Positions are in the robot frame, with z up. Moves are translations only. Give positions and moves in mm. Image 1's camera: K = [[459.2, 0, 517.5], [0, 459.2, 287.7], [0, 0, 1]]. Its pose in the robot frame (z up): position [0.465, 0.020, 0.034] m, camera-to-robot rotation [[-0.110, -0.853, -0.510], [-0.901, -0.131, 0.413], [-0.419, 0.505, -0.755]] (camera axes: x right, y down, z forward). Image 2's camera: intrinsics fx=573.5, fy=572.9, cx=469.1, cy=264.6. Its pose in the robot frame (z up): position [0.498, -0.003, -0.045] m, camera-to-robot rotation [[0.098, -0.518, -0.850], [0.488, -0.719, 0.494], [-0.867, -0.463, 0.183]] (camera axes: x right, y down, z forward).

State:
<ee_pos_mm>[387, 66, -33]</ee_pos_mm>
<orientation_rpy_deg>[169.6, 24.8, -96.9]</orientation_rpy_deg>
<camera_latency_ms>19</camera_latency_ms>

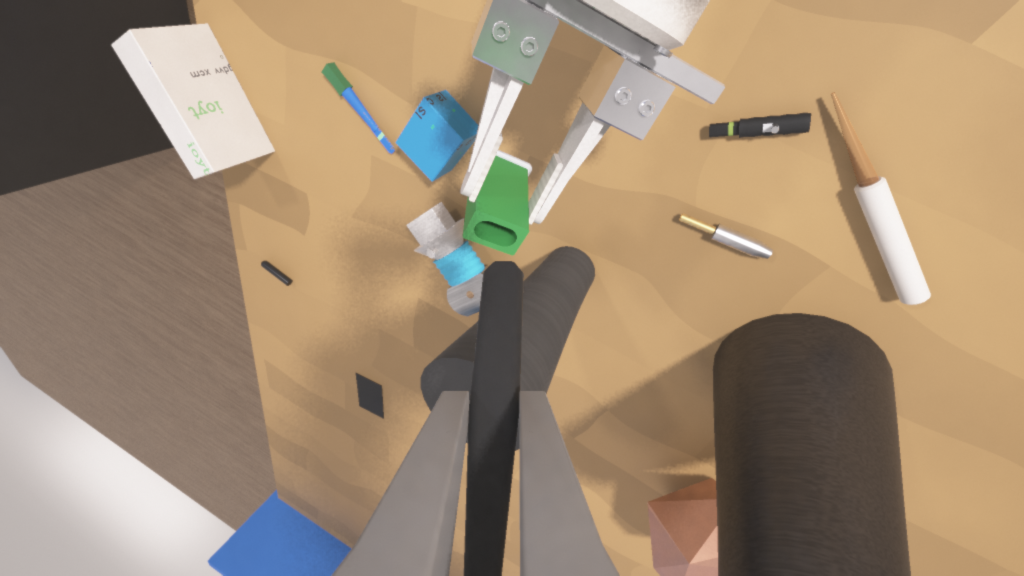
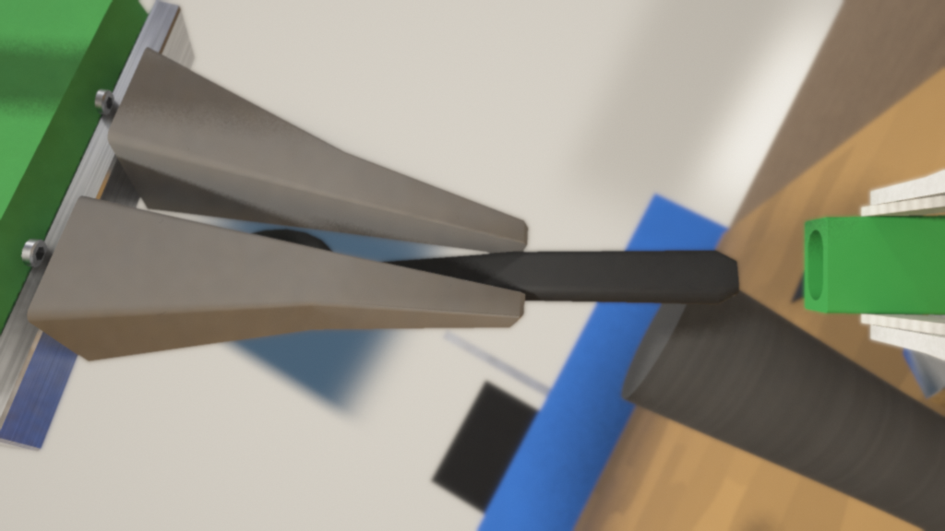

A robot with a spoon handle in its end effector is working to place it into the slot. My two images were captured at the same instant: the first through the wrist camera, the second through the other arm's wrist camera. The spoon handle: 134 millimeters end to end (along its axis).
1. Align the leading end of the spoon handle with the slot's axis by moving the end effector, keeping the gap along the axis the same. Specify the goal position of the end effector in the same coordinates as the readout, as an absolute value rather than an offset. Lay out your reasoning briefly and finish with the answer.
Now at [387, 66, -33]
Move by [0, 3, 1]
x: 387 + 0 = 387
y: 66 + 3 = 69
z: -33 + 1 = -32
So: [387, 69, -32]
